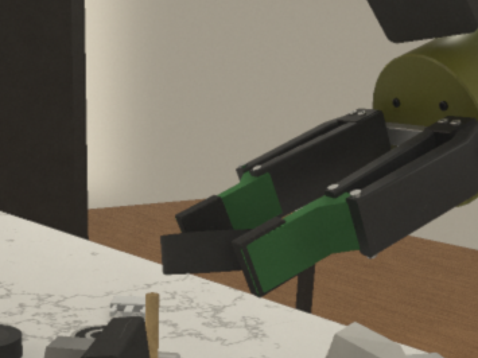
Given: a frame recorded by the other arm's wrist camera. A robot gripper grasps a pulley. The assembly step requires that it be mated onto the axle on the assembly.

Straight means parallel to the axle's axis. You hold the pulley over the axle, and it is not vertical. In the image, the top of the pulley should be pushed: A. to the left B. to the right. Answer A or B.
B

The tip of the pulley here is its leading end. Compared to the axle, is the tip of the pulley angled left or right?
Right.

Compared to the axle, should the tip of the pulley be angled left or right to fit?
Left.

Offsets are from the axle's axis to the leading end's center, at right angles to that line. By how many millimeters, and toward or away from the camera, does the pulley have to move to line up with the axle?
13.9 mm toward the camera.

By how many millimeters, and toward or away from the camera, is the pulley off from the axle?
13.9 mm away from the camera.

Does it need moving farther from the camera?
No.

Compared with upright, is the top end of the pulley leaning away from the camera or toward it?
away

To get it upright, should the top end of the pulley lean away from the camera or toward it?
toward

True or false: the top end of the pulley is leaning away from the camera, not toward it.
True

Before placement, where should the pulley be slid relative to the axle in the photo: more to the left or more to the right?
It should be slid more to the left.
